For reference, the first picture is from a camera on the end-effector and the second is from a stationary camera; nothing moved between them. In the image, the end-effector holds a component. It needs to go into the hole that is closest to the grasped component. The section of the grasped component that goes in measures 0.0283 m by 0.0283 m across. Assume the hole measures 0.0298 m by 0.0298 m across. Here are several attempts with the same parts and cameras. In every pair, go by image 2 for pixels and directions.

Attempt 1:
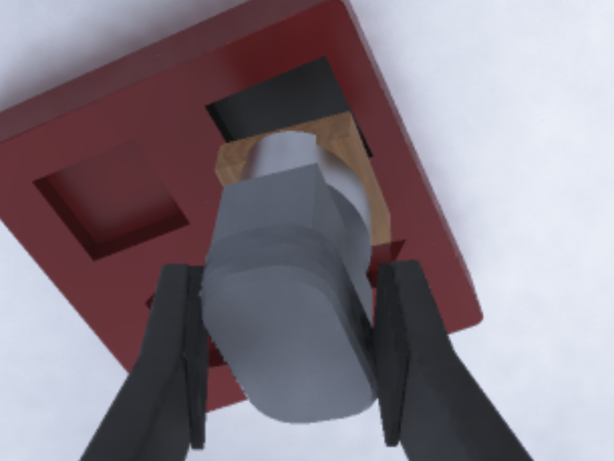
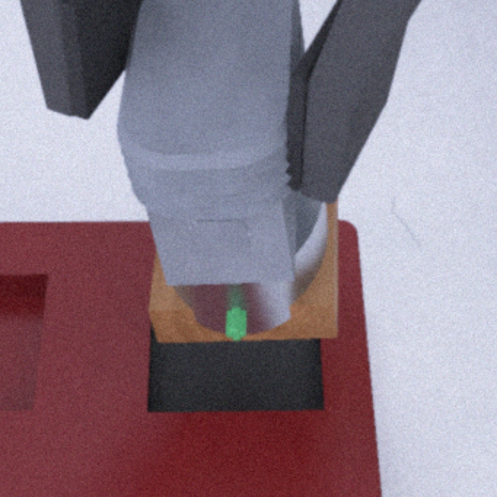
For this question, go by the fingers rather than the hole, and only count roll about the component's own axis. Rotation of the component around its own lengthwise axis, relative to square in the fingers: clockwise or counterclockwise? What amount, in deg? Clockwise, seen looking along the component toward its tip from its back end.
21° counterclockwise

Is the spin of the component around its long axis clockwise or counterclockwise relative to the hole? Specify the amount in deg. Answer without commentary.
4° clockwise

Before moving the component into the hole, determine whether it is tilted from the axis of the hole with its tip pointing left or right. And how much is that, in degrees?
8° right
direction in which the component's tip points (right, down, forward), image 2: [0.10, 0.68, 0.73]
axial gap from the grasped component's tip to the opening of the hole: 19.4 mm

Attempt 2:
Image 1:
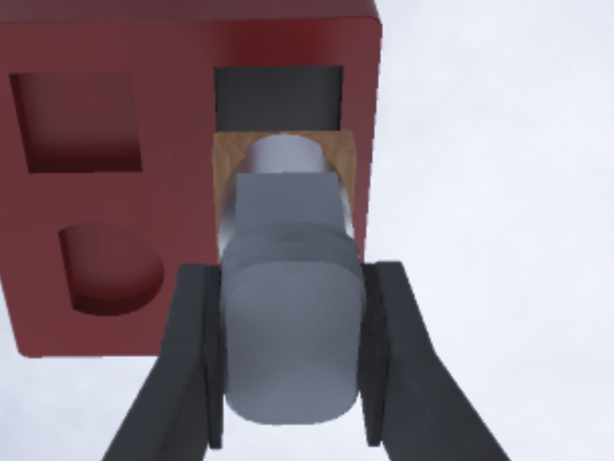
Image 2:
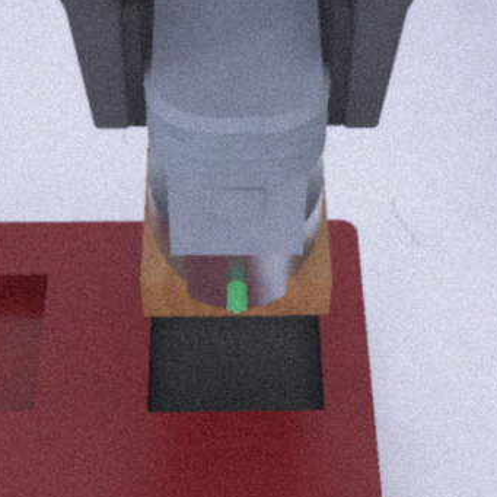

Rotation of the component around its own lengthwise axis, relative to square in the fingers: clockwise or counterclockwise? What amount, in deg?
0°

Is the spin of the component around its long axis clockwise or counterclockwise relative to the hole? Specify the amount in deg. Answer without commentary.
0°

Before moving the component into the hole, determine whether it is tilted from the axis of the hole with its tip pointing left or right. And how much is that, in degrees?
0°
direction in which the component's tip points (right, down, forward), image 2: [-0.03, 0.68, 0.73]
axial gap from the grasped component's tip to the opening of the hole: 25.5 mm

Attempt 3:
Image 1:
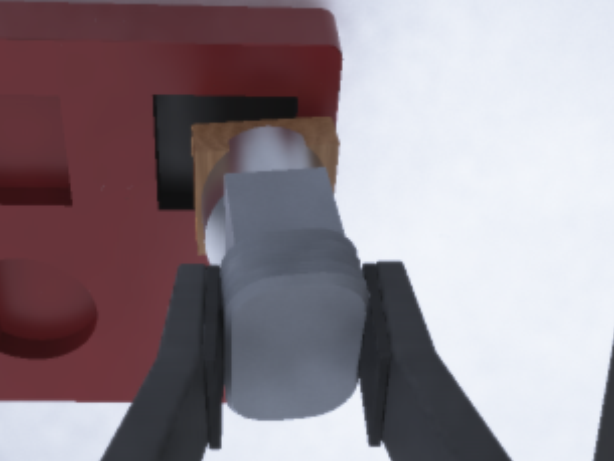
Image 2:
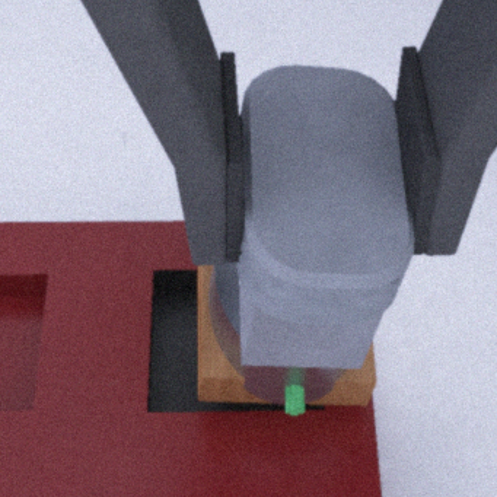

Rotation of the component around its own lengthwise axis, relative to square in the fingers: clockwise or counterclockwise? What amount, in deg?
2° clockwise

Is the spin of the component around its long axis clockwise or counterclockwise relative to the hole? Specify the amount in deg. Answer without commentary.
1° counterclockwise

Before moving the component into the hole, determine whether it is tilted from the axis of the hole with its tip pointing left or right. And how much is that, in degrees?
7° left
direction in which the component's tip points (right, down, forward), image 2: [-0.15, 0.60, 0.78]
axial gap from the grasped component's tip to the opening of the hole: 3.4 mm

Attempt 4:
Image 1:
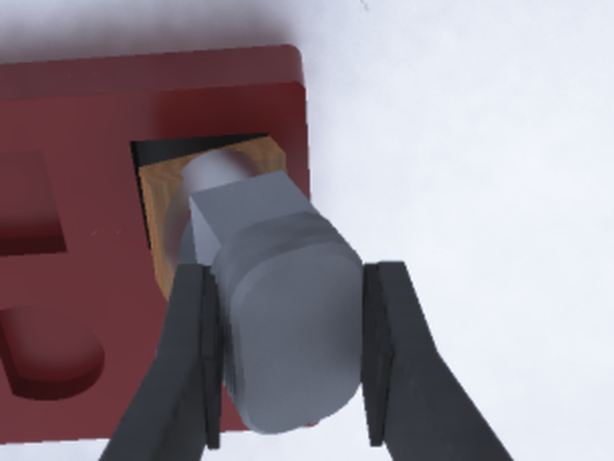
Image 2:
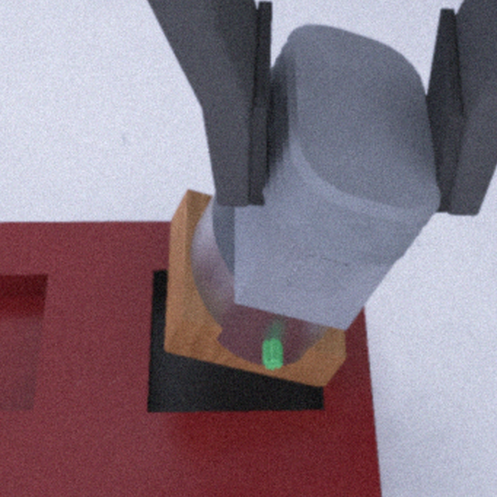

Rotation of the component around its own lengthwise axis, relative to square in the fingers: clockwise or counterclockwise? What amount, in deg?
3° counterclockwise

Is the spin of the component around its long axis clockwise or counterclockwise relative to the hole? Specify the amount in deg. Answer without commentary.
1° clockwise

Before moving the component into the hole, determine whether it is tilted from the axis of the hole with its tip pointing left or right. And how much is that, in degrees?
21° left
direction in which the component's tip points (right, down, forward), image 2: [-0.39, 0.67, 0.64]
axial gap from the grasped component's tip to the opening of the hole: 7.1 mm

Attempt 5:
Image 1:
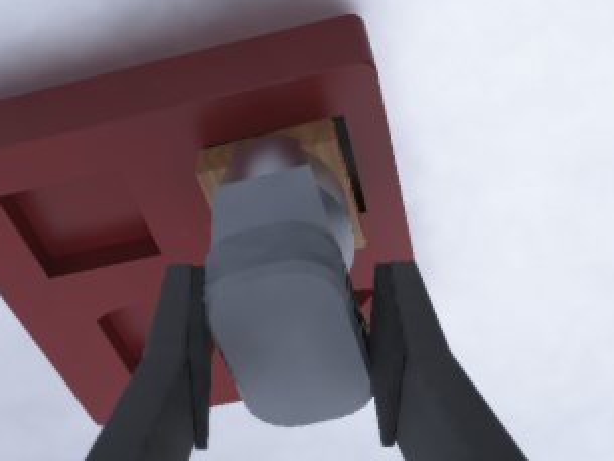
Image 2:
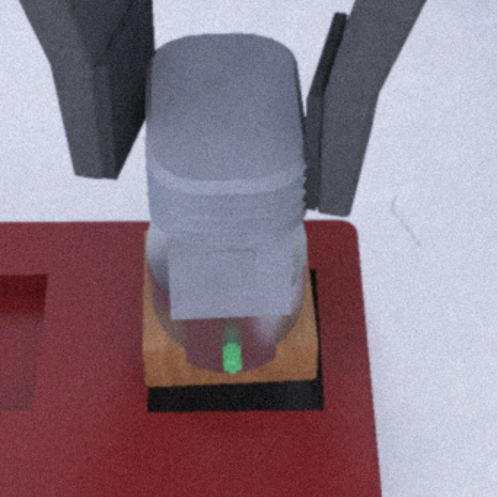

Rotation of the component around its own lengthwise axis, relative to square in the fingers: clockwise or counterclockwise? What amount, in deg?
16° counterclockwise

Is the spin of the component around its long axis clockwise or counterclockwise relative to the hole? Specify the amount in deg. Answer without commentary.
2° counterclockwise

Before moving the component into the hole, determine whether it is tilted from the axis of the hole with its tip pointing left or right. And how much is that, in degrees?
0°
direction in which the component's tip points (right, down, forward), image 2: [-0.02, 0.77, 0.63]
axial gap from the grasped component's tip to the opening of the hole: 2.0 mm

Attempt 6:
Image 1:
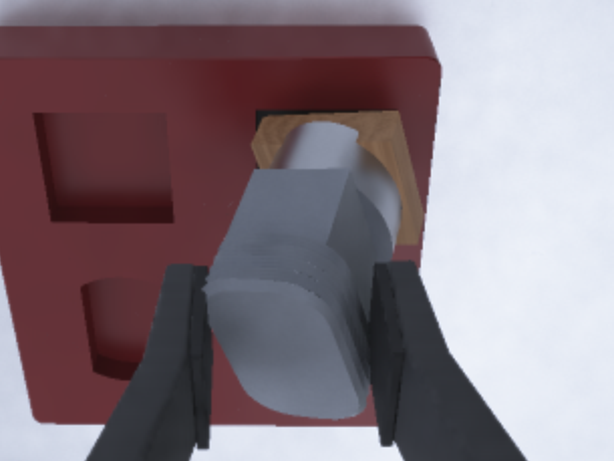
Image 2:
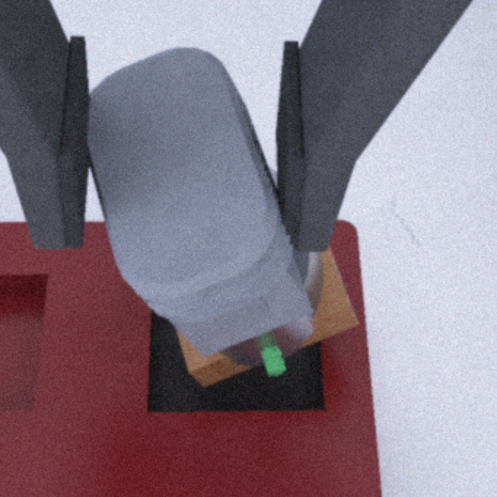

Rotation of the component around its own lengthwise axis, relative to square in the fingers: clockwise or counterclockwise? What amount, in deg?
17° counterclockwise

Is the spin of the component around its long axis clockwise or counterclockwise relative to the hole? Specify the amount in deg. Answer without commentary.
15° counterclockwise

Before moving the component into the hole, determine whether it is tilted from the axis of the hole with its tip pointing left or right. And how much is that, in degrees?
15° right
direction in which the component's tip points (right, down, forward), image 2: [0.24, 0.46, 0.86]
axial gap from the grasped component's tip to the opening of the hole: 6.7 mm
